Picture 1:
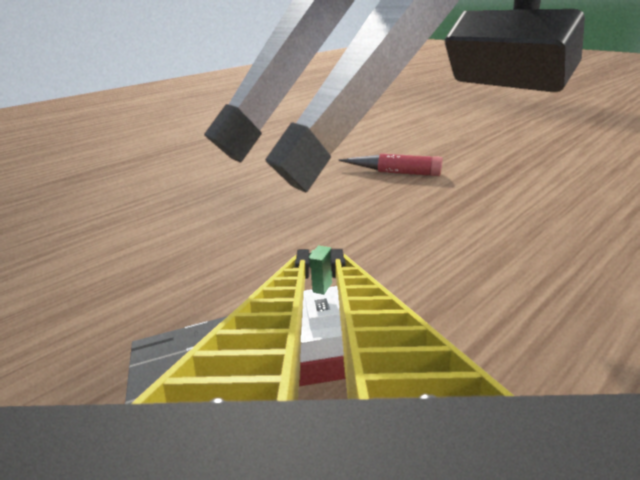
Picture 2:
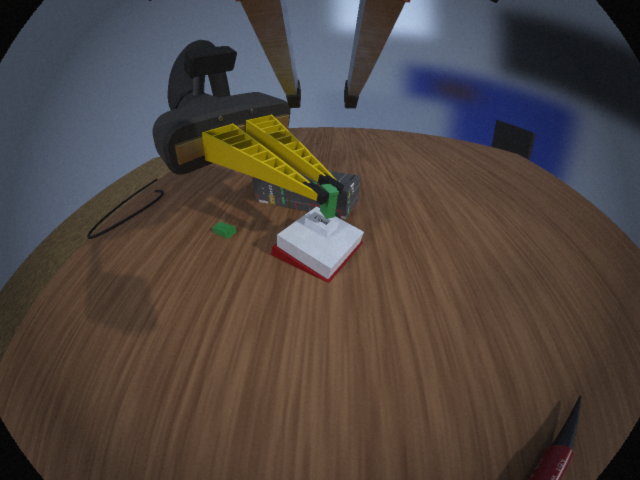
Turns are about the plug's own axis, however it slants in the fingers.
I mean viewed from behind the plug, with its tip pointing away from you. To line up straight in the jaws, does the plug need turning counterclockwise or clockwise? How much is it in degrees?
Counterclockwise, 22.9°
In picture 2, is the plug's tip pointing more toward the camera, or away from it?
Away
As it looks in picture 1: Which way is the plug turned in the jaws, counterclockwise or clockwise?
Clockwise
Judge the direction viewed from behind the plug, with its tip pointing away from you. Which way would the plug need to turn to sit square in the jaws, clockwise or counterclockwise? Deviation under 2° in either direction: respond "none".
Counterclockwise
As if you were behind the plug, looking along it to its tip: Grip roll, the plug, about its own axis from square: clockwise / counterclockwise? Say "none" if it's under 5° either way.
Clockwise
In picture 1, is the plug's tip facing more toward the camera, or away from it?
Away
